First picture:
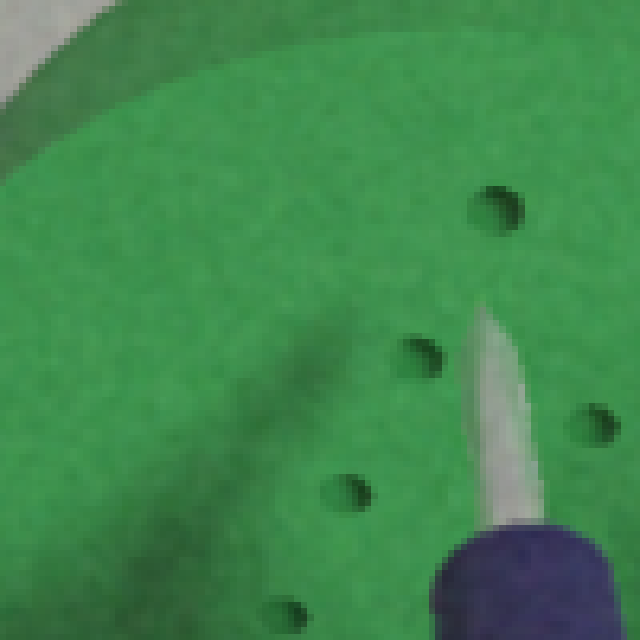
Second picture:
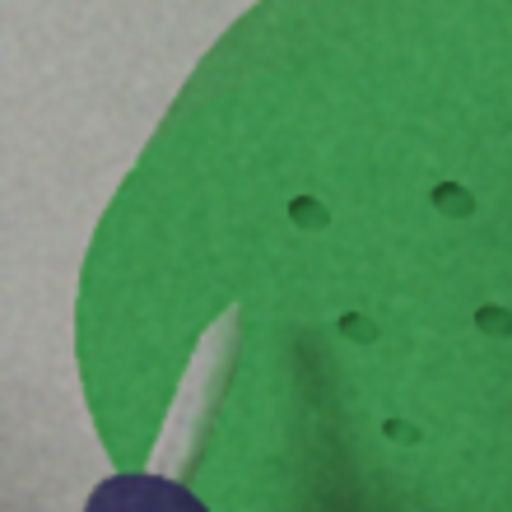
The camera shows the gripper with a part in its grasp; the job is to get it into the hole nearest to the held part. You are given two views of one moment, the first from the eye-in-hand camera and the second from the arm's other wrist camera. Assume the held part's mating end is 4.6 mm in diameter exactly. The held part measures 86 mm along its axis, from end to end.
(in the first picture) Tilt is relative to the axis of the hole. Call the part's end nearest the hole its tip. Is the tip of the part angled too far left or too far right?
Too far left

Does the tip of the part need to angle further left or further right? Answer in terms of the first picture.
Further right

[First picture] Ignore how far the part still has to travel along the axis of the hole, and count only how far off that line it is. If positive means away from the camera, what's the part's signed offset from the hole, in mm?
-2.6 mm

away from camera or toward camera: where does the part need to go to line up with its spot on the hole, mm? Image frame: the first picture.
away from camera, 2.6 mm
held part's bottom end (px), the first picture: (480, 308)
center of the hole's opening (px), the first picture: (495, 211)
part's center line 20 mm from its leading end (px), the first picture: (504, 472)
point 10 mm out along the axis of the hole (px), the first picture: (489, 277)
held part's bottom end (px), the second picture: (237, 304)
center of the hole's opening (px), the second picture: (309, 213)
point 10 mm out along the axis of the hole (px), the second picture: (281, 270)
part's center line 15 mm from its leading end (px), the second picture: (200, 397)
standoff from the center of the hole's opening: 18.3 mm
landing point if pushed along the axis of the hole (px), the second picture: (291, 198)
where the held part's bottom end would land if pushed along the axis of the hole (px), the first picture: (492, 184)

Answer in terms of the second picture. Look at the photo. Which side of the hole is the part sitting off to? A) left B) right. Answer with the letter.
A

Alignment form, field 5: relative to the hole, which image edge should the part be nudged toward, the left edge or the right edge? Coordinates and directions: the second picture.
Right edge
